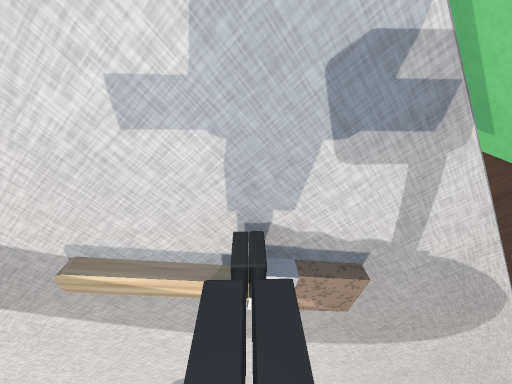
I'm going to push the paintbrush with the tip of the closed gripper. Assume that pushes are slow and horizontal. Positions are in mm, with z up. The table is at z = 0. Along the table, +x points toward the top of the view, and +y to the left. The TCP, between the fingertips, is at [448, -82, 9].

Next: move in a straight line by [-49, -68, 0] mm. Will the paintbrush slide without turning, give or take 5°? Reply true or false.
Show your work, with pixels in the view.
The push goes from [248, 248] to [350, 295].
In the view, it goes mostly right.
The center of mass is at [242, 283].
The push's line passes above the center of mass.
Pushing right, above the center of mass, turns it clockwise.
Answer: false
